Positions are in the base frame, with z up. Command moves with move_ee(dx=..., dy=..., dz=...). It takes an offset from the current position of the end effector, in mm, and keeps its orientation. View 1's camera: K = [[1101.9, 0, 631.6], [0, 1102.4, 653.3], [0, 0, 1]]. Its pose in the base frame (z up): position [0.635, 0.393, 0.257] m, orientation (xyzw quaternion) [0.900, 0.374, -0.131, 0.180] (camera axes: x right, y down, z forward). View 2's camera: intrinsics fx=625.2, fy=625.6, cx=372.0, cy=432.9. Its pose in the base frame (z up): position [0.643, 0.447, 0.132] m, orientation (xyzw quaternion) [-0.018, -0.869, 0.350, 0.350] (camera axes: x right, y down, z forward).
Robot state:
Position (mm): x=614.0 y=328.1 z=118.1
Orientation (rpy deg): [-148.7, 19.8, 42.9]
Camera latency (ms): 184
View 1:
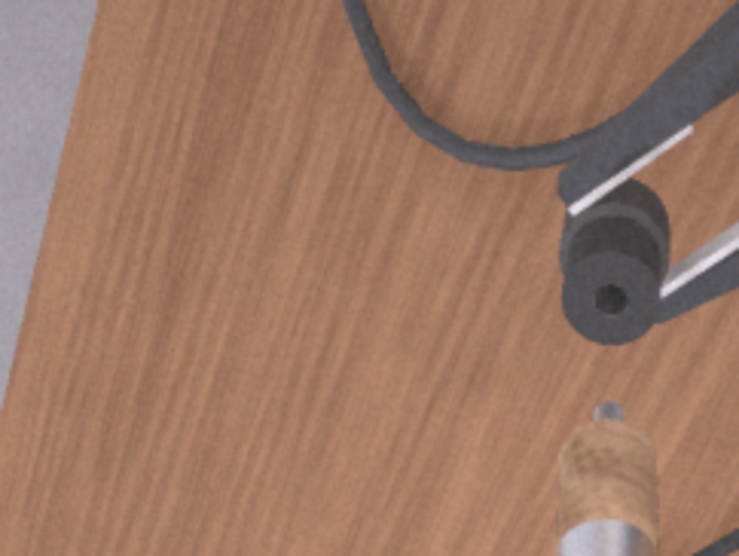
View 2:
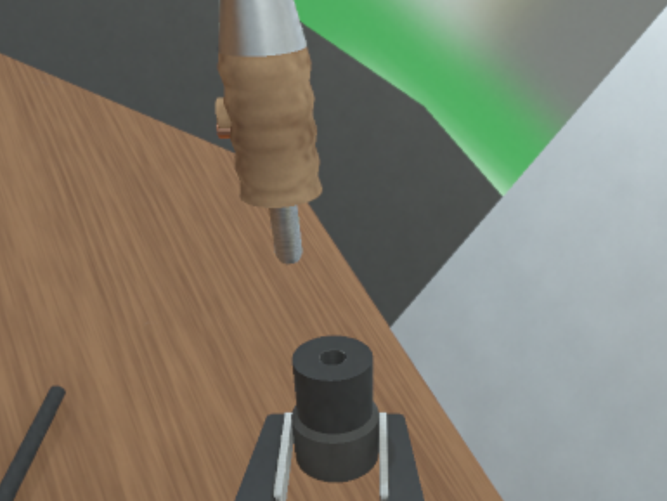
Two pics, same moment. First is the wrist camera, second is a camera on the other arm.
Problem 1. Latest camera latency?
184 ms

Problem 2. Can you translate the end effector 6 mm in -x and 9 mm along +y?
move_ee(dx=-6.0, dy=9.0, dz=0.0)

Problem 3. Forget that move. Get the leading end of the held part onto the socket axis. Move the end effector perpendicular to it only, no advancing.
move_ee(dx=-4.6, dy=7.1, dz=4.8)
